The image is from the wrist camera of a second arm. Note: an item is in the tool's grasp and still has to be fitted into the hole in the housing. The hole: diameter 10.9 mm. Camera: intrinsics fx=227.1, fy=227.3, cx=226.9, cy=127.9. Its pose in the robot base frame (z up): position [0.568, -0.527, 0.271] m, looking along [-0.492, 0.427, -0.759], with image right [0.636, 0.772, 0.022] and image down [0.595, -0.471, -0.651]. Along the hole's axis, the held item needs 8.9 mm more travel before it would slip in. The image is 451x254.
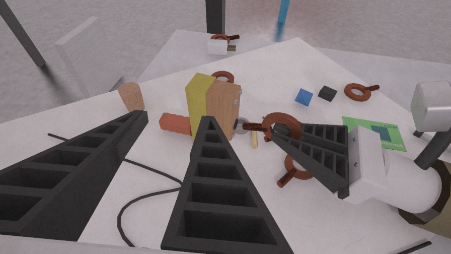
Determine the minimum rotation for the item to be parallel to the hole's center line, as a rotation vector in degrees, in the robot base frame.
[-10, 18, 4]
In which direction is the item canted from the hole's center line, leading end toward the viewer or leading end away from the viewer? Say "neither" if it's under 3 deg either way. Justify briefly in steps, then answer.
If it were straight, the item would be seen about 82° from end-on
It's seen about 64° from end-on
Its rear end leans 82 - 64 = 18° toward the viewer, so its leading end points away from the viewer
Answer: away
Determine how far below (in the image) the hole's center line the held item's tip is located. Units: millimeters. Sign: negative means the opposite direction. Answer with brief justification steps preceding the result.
Leading end at [243, 125], hole at [236, 124]
Gap along the axis ≈ 8.9 mm
Pushed straight in, it lands at [237, 123]
Its miss has a component of 0.5 px toward the top of the picture
Scale that way ≈ 0.82 px/mm
Offset = 0.5 / 0.82 = 0.6 mm
Answer: -0.6
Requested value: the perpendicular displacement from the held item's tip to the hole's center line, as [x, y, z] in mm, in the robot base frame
[1.4, -2.3, 2.2]
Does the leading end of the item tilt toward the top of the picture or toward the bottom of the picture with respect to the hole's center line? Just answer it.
down
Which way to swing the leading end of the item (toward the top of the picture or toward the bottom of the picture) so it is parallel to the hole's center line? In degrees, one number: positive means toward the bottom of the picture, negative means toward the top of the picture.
-10
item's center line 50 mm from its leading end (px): [284, 129]
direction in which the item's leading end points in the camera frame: [-0.86, -0.08, 0.51]
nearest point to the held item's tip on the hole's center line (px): [243, 126]
